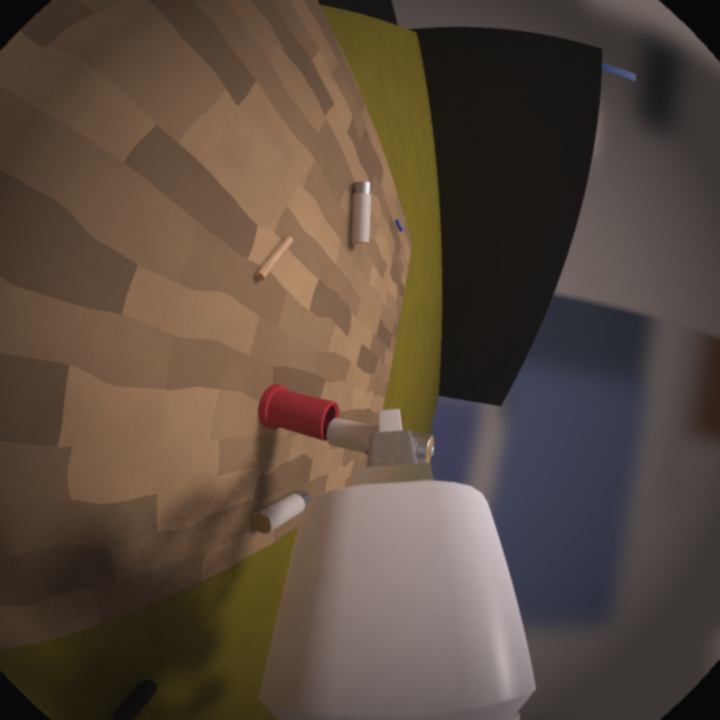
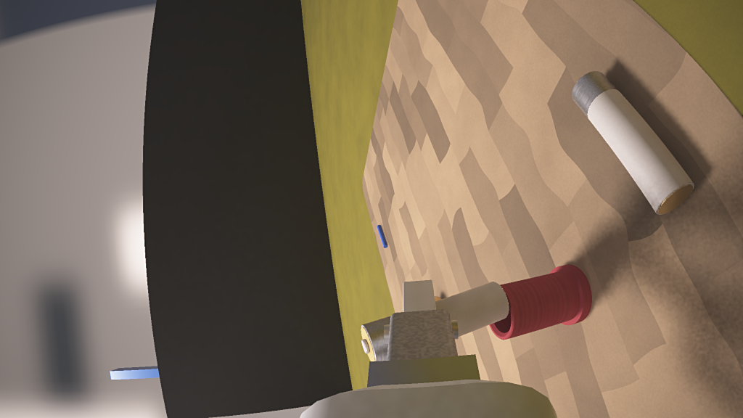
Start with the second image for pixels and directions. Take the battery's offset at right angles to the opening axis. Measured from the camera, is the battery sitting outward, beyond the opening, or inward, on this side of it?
Inward
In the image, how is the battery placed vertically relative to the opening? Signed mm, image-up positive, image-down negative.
+4.8 mm
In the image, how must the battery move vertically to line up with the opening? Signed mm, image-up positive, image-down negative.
-4.8 mm
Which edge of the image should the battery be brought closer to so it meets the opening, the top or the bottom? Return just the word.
bottom
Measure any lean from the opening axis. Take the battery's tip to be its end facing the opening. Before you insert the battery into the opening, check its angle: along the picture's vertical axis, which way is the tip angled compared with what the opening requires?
Up
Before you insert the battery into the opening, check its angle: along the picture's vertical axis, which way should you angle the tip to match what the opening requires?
Down
